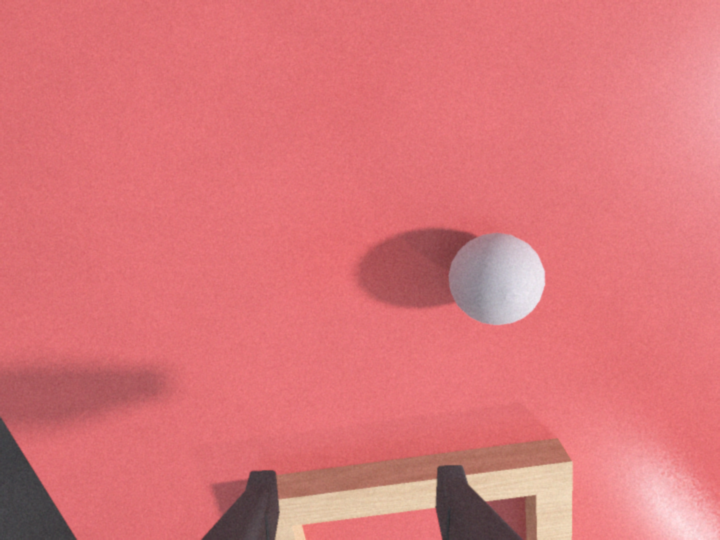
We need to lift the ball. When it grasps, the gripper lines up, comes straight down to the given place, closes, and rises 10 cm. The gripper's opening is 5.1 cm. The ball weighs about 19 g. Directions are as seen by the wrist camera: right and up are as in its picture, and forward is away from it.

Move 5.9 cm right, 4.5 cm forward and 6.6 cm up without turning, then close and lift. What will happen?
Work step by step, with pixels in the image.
Open fingertips: (437, 282) and (558, 280)
Their height above the table: 2.3 cm
Way in: clear.
The fingers overlap it by 1.6 cm from their tips.
Width at the pads: 3.7 cm
Once gripped, the pads press on it about 10° from head-on.
Weight: about 19 g
Center of mass: (495, 278), 0.1 cm horizontally from the middle of where it's gripped
The pads can hold that.
Answer: It's held firmly, and lifts cleanly.
